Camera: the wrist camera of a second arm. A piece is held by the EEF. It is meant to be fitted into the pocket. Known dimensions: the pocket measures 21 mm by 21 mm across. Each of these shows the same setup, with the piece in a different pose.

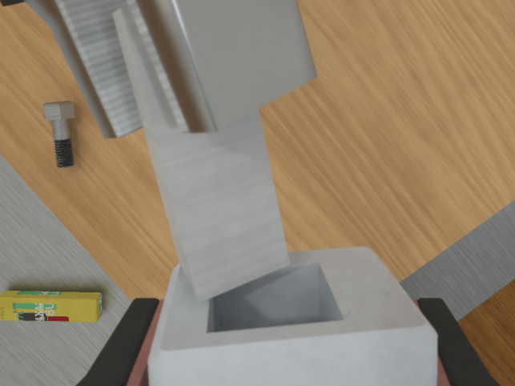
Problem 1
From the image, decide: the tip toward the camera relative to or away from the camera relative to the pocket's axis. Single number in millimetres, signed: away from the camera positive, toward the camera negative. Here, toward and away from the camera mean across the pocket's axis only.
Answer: 8
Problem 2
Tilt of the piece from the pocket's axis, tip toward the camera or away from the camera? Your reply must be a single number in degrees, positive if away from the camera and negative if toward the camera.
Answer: 6.8
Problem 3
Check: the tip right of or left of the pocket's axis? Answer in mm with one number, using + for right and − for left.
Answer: -7
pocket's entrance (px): (270, 292)

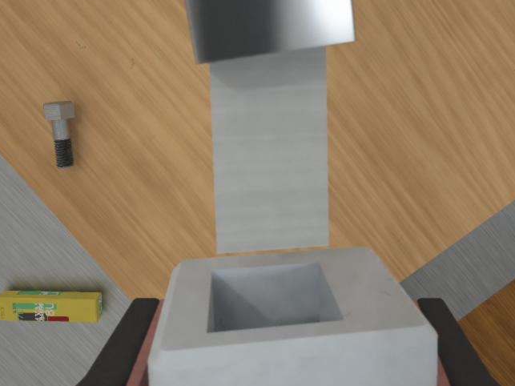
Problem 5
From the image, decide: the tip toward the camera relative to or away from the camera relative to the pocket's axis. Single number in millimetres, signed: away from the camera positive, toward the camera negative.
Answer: 0
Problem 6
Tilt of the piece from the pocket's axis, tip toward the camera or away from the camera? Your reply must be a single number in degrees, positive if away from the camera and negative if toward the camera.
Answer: 0.0
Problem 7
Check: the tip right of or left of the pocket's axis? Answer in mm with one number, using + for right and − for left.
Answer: 0
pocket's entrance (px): (270, 292)

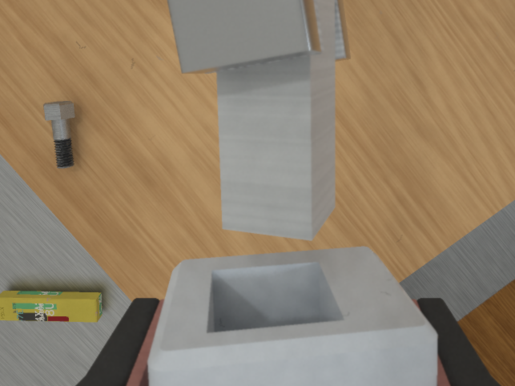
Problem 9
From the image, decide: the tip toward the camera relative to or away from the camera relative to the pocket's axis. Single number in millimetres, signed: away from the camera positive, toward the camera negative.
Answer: 11
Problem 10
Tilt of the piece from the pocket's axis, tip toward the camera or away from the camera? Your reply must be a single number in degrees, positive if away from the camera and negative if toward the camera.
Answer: 2.2
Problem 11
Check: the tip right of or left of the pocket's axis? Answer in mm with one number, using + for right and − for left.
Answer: 2
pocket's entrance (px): (270, 292)

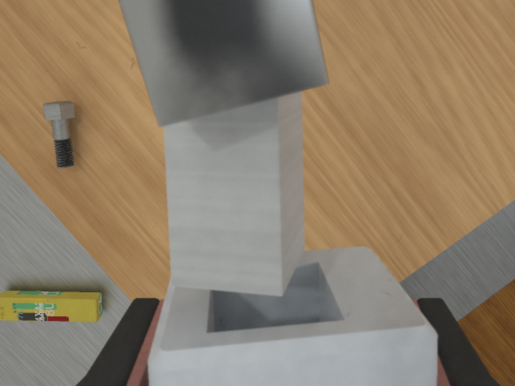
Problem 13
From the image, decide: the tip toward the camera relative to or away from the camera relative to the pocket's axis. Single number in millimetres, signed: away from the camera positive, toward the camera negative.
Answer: -3
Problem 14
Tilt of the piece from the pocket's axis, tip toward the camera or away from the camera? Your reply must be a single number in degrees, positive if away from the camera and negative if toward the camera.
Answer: 0.0
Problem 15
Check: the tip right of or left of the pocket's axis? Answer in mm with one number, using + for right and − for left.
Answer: -4
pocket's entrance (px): (270, 292)

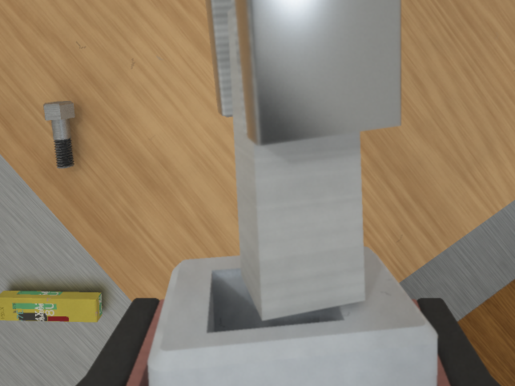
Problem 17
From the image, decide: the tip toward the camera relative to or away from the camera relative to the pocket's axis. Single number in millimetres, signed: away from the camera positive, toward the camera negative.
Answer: 1
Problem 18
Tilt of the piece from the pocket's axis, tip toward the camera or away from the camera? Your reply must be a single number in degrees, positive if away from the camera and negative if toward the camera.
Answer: -1.7
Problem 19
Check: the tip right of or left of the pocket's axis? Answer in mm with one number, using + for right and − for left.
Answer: 5
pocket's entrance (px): (270, 292)
